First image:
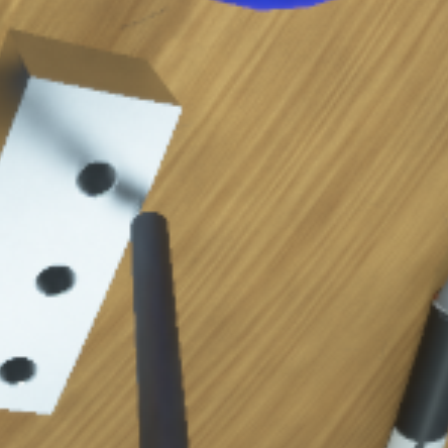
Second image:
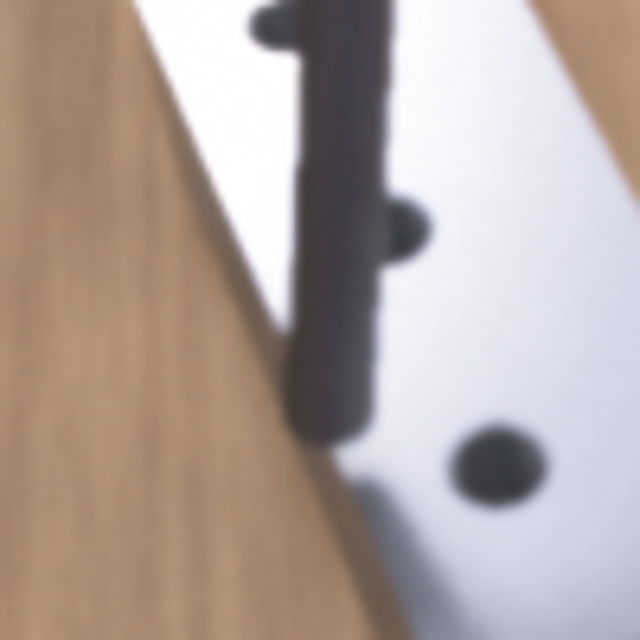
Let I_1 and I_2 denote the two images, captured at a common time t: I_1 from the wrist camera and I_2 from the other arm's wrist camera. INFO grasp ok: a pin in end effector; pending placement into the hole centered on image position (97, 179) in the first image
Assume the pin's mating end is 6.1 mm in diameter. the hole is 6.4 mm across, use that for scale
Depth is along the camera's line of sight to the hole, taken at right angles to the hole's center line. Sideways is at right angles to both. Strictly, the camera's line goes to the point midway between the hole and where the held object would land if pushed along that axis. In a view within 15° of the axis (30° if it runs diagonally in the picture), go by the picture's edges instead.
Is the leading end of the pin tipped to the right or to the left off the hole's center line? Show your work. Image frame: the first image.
Leading end at (149, 224)
30 mm back along its center line: (157, 344)
If it were straight, that would be at (210, 326)
The difference has a component of 54.7 px to the left
At about 7.17 px/mm, that's 54.7 / 7.17 = 7.6 mm
Its back end leans asin(7.6 / 30) = 15° that way, so its leading end points to the right
Final answer: Right

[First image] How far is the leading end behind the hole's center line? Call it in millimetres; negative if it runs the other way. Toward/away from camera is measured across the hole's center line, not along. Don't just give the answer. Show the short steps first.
The first image: leading end at (149, 224), hole at (97, 179)
The second image: leading end at (328, 419), hole at (497, 464)
Let g be the gap along the axis, d the offset away from the first image's camera, and s the offset to the right in the first image
s ≈ 3.8 mm
In the first image it looks 10.7 mm out along the axis: 0.55 g + 0.84 d - 0.02 s = 10.7
In the second image it looks -10.5 mm across the axis (right is positive): -0.85 d - 0.52 s = -10.5
Solving: g = 4.3 mm, d = 10.0 mm
Final answer: 10.0
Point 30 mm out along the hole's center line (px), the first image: (150, 278)
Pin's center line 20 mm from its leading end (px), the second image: (339, 174)
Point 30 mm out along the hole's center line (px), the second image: (464, 171)
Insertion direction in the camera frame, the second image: [0.06, 0.65, 0.76]
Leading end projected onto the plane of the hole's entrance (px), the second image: (335, 458)
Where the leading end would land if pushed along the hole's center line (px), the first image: (141, 211)

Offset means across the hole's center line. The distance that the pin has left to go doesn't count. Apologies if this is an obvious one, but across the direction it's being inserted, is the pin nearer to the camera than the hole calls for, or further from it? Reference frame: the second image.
further

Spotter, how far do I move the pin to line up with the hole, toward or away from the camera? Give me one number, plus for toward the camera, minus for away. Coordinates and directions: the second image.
+2.4 mm
